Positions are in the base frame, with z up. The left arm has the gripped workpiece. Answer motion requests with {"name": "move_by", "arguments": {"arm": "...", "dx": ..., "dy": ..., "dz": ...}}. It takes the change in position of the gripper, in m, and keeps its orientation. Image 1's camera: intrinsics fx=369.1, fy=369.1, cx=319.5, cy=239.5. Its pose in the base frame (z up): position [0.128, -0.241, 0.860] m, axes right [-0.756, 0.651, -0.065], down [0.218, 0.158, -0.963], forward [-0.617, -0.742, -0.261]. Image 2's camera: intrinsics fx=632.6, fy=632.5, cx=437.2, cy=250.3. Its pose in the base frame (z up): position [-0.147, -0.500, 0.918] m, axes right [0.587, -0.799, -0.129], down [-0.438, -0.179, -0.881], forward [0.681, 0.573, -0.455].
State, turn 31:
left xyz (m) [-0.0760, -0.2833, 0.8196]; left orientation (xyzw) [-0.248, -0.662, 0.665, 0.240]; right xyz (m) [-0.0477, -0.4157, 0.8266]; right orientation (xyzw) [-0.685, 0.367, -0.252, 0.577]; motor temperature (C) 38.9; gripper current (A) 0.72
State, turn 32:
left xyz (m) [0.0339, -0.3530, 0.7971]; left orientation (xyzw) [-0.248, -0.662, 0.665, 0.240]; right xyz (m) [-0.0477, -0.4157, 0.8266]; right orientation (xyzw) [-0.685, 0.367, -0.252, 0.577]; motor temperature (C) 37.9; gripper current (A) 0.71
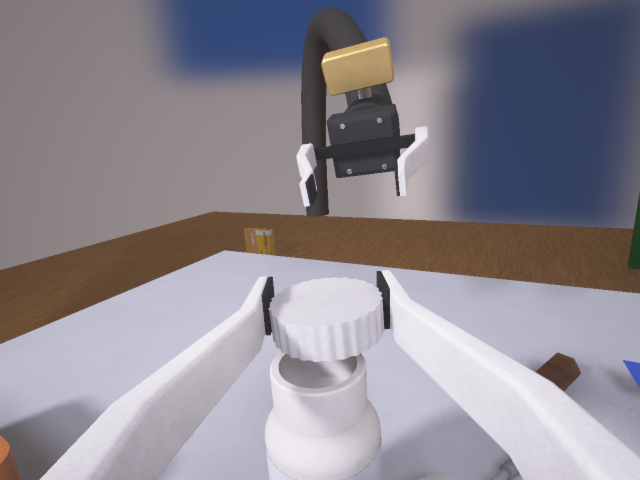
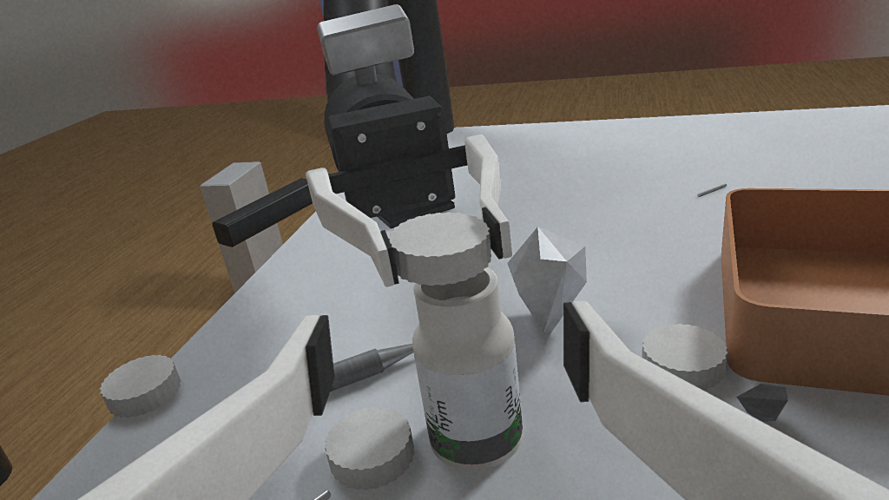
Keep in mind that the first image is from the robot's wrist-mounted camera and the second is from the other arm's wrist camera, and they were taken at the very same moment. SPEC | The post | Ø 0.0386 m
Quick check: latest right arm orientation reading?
[-0.685, 0.367, -0.252, 0.577]
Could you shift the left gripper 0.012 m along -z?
{"name": "move_by", "arguments": {"arm": "left", "dx": 0.0000, "dy": 0.0000, "dz": -0.0120}}
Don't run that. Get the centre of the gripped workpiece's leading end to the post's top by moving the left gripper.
{"name": "move_by", "arguments": {"arm": "left", "dx": 0.0051, "dy": -0.0019, "dz": -0.0135}}
